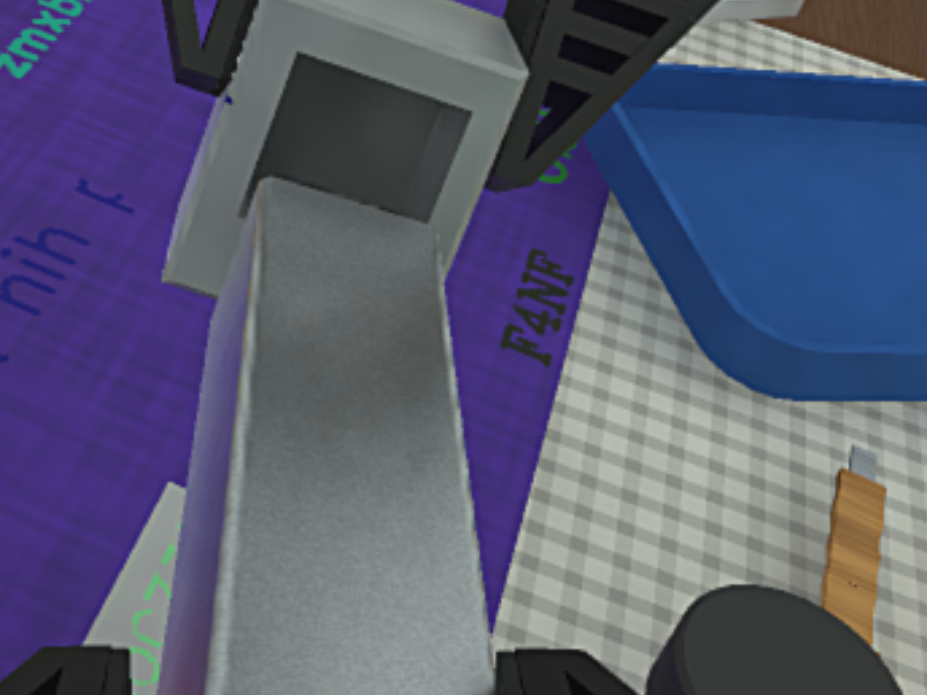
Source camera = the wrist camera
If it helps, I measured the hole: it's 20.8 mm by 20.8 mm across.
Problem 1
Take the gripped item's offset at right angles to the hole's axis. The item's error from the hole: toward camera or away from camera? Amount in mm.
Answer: Away from camera, 9 mm.

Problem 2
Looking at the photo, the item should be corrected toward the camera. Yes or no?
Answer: Yes

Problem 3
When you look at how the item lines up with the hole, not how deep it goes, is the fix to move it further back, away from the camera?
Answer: No

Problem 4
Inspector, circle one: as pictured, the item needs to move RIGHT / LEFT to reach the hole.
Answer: Right

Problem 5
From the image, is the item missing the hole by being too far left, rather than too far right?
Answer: Yes

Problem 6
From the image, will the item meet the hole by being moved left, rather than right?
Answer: No

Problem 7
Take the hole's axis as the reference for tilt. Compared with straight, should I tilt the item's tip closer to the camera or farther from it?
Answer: Farther from the camera.

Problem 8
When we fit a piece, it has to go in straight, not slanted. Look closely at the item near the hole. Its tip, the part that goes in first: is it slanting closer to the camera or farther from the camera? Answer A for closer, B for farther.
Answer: A
